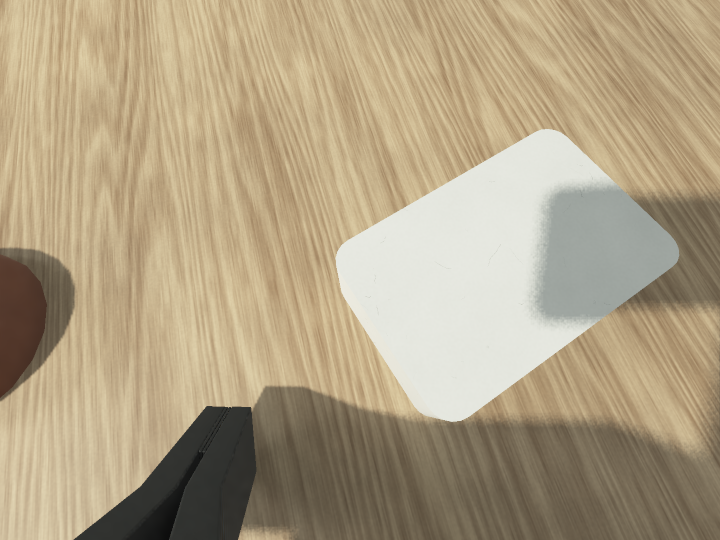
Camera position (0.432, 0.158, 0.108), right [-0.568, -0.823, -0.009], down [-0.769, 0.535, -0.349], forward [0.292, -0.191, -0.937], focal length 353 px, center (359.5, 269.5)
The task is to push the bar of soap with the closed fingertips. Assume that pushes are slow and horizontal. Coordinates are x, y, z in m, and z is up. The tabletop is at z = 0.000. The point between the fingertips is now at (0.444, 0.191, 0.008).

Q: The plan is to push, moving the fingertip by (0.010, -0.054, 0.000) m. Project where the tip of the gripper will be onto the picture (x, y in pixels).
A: (379, 294)

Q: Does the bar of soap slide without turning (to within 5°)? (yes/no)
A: no

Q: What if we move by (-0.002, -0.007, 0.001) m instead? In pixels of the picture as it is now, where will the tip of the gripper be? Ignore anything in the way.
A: (258, 431)

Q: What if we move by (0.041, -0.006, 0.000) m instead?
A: (184, 300)

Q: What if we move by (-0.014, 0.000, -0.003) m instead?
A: (261, 490)

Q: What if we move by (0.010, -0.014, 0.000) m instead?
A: (259, 373)

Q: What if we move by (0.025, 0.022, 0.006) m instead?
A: (100, 409)
